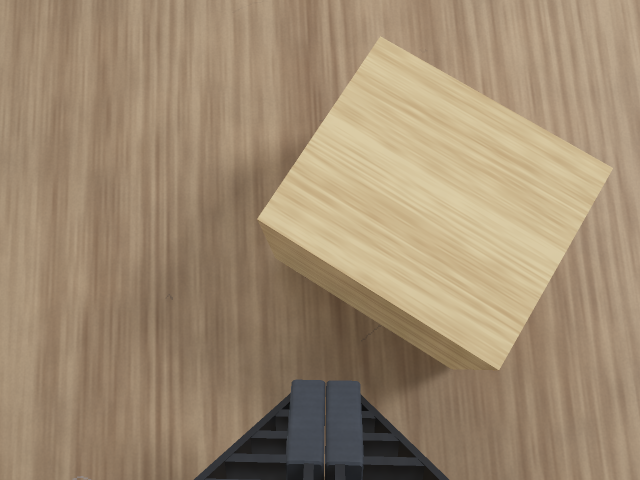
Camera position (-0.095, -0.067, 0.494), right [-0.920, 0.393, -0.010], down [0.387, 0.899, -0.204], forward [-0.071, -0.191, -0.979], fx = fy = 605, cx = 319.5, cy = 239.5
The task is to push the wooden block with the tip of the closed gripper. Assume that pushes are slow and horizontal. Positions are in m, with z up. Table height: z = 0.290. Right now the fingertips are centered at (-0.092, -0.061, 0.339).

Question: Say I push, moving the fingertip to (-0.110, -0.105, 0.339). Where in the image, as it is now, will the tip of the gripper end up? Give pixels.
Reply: (323, 209)

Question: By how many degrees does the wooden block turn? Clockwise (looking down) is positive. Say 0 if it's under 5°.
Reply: 22

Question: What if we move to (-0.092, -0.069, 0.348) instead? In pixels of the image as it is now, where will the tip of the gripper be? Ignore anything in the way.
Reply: (312, 362)

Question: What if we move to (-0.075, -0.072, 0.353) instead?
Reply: (237, 379)

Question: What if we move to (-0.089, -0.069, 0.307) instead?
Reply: (308, 367)
